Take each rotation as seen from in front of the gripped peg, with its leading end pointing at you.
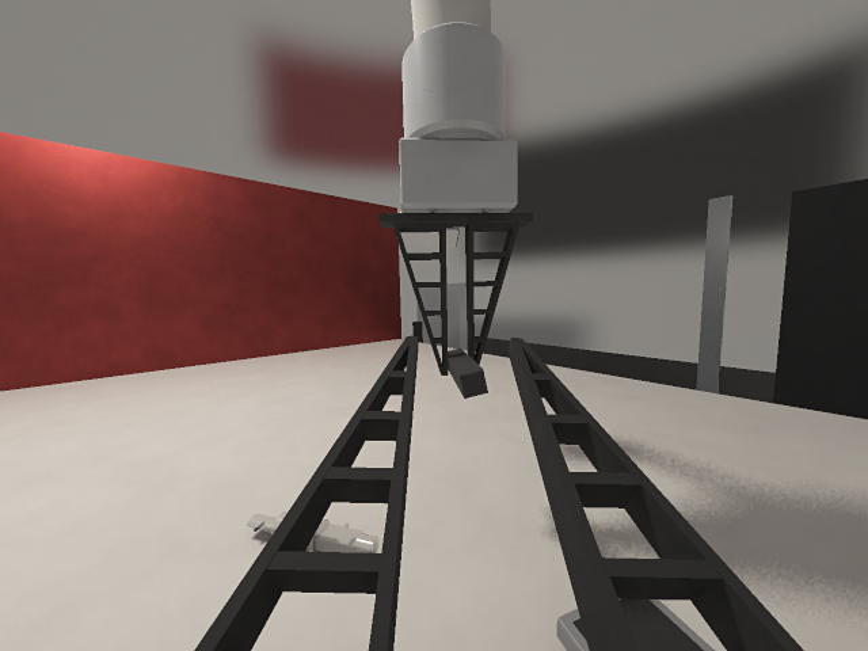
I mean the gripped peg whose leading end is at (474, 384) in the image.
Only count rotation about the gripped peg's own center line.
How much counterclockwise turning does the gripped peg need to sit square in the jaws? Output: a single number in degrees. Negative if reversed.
-12
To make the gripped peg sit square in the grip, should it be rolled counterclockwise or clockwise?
Clockwise
